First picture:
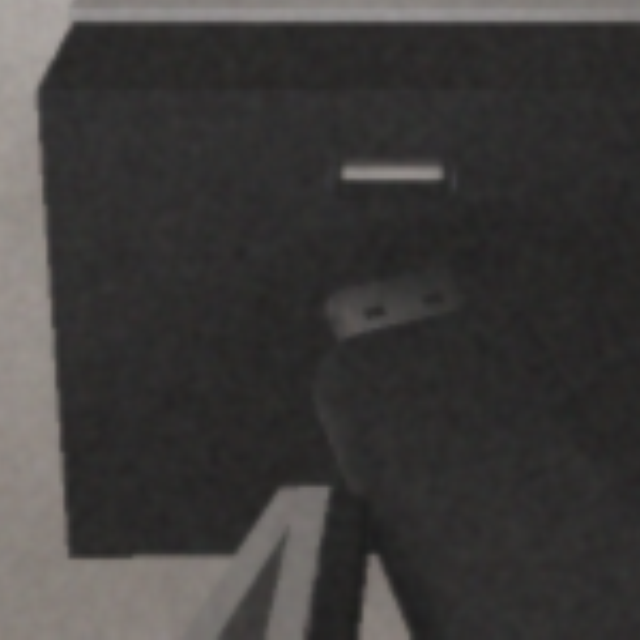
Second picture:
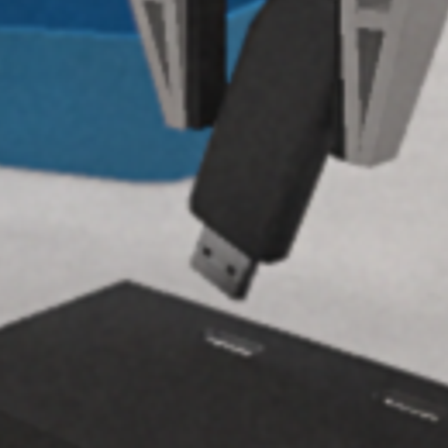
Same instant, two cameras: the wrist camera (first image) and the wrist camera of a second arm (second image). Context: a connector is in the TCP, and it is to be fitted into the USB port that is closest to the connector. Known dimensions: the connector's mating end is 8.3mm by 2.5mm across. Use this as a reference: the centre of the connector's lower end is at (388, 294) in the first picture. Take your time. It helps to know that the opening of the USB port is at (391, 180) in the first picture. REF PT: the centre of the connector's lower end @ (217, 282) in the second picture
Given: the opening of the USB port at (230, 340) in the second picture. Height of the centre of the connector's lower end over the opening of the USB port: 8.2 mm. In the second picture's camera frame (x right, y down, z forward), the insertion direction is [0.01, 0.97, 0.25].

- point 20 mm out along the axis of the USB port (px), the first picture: (363, 376)
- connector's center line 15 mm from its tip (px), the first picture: (465, 442)
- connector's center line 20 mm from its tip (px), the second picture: (273, 132)
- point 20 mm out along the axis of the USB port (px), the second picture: (232, 176)
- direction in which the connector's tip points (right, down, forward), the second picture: [-0.26, 0.85, 0.46]
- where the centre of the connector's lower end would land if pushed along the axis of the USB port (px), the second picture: (216, 349)
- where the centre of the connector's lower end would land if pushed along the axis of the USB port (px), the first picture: (397, 219)
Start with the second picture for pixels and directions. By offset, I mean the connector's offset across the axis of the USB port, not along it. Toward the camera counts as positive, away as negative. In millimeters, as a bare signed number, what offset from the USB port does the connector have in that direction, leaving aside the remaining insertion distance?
3
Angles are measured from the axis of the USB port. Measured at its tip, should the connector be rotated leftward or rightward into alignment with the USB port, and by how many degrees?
Rightward, 17.0°
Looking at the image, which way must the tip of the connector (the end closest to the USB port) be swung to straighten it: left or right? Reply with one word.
right
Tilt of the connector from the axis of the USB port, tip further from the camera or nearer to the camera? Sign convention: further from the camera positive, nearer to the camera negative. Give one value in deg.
12.7
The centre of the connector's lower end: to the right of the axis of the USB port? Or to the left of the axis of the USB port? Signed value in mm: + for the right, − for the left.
-2
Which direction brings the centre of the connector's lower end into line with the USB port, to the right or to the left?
right
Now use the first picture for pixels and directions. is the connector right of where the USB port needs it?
yes
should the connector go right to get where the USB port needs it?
no
